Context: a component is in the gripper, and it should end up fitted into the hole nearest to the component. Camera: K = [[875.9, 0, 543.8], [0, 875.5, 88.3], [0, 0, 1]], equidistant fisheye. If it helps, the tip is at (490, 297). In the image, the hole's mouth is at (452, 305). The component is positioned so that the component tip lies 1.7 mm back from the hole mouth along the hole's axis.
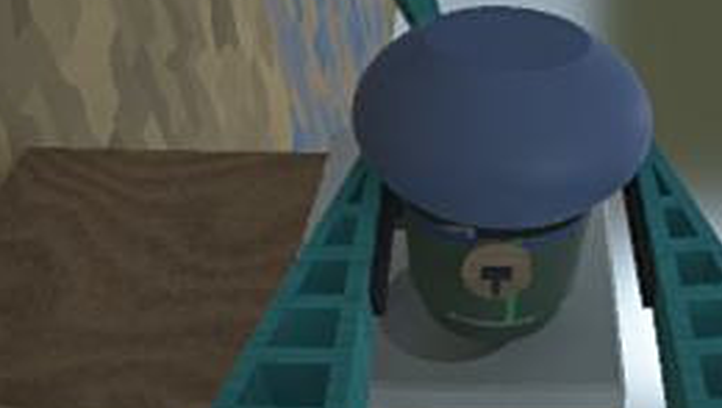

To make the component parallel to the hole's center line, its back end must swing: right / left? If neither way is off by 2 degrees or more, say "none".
left

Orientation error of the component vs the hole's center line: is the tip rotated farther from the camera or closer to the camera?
closer
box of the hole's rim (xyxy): [377, 254, 527, 362]
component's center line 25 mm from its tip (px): (498, 178)
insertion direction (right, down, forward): [-0.01, 0.85, 0.53]
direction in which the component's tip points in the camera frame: [-0.08, 0.90, 0.43]
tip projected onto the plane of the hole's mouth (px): (491, 304)
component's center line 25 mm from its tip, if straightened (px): (485, 188)
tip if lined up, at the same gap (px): (451, 299)
